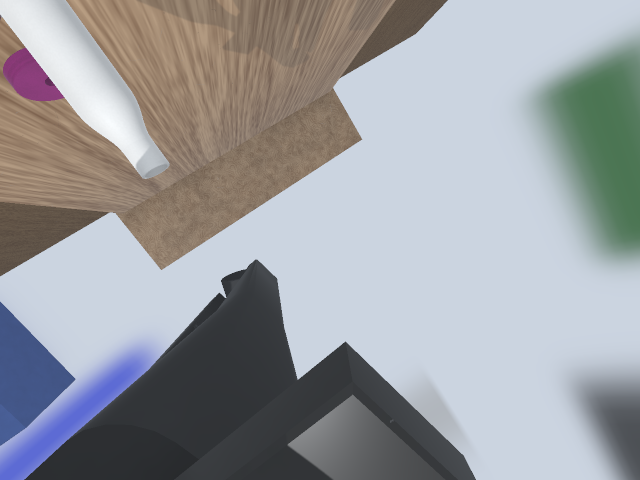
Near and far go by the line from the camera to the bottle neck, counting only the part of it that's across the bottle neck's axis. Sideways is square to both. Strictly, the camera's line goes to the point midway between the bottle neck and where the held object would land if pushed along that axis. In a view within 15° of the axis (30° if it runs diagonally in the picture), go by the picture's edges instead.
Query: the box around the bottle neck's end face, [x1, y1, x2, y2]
[142, 163, 170, 179]
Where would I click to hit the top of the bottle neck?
[156, 171]
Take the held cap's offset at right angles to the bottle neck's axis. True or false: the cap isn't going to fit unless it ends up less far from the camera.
True
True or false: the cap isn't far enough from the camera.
False
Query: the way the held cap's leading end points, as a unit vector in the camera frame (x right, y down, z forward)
[-0.24, -0.95, -0.19]
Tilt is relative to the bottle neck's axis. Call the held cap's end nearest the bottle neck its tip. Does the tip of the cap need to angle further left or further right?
Further left
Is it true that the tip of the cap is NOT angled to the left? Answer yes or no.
yes
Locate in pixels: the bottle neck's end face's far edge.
[159, 174]
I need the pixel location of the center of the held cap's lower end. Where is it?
[238, 274]
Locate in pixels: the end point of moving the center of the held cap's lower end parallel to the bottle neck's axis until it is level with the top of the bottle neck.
[161, 170]
